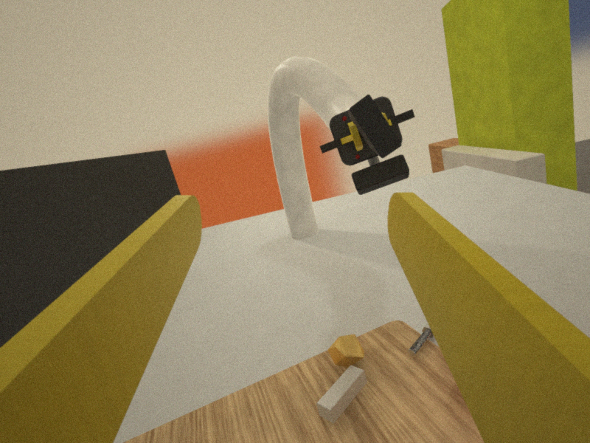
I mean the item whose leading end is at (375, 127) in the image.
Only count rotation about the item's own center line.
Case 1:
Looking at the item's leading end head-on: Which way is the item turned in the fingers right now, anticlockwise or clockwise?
Anticlockwise
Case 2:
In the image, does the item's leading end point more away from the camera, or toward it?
Toward
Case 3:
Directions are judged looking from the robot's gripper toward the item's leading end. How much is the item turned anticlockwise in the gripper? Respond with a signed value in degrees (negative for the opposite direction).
-14
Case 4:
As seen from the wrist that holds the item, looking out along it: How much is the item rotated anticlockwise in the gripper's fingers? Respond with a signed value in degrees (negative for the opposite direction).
-14
